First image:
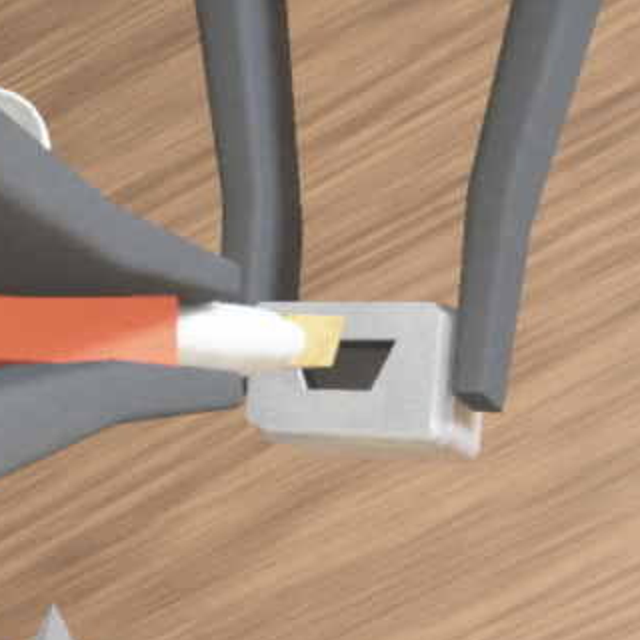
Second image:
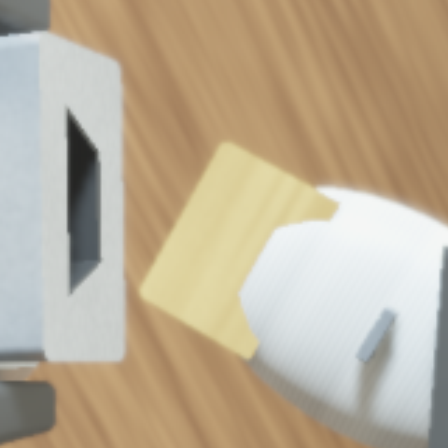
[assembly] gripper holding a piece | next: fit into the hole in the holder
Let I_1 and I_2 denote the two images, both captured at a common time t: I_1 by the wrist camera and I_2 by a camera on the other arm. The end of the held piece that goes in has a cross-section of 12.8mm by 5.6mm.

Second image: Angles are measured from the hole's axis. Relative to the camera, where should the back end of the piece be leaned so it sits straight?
Toward the camera

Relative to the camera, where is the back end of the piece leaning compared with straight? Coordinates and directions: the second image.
Away from the camera

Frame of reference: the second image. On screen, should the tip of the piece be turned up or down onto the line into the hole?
down

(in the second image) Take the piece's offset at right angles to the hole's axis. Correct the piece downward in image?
No

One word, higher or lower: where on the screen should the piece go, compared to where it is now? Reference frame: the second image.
higher

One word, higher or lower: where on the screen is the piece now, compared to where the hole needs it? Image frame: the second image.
lower

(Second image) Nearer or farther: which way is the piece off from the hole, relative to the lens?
Nearer
